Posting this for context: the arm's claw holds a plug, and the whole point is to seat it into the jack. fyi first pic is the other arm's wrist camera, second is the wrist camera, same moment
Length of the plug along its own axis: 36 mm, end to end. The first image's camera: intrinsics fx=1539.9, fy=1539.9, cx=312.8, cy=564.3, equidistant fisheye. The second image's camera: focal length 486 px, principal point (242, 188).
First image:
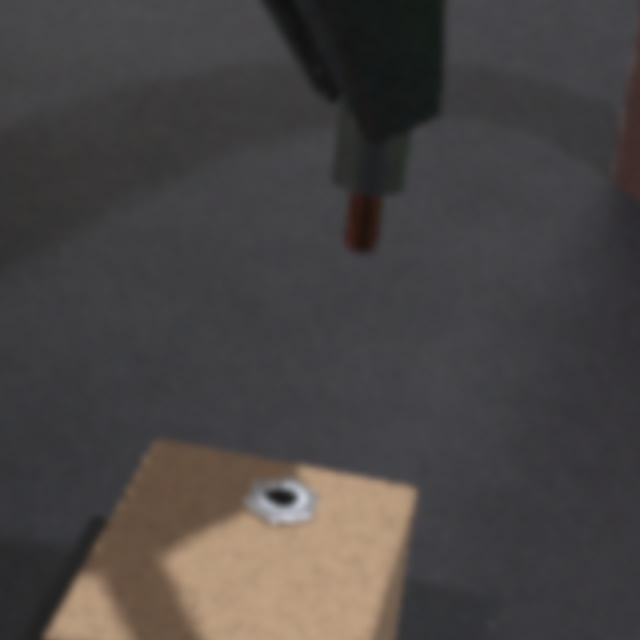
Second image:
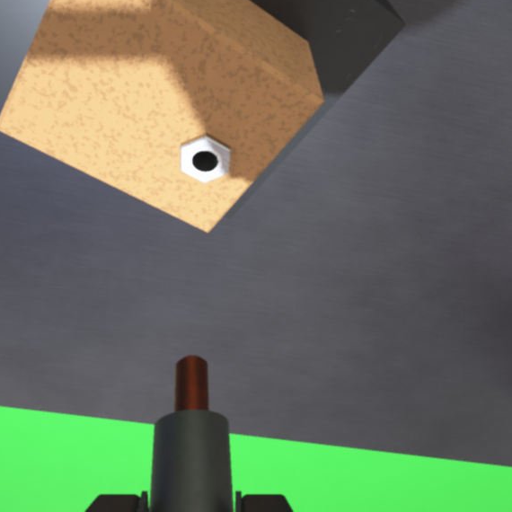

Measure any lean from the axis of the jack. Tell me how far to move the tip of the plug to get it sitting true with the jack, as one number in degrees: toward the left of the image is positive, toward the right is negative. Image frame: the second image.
-4.8°

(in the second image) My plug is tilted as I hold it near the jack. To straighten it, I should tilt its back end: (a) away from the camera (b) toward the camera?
b

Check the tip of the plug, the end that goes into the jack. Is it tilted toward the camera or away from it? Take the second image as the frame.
Toward the camera

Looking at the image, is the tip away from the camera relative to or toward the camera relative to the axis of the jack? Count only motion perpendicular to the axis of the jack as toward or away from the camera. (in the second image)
away

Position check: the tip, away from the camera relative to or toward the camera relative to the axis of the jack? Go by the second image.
away

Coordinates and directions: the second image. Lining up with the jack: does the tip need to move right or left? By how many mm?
left, 1 mm

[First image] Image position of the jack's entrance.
(282, 497)

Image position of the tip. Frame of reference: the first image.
(360, 249)

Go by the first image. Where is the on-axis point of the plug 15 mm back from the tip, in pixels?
(371, 159)

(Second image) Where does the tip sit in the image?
(191, 360)

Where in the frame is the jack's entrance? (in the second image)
(204, 161)

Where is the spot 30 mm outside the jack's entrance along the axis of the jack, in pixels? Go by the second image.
(195, 254)

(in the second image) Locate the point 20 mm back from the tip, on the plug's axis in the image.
(191, 491)

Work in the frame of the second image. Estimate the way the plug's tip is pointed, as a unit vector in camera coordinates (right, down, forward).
[-0.08, -0.66, 0.75]

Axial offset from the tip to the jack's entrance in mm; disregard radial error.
46 mm

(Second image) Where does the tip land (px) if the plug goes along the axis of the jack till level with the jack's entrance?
(207, 193)

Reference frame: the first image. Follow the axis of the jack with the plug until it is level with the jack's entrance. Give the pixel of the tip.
(333, 488)
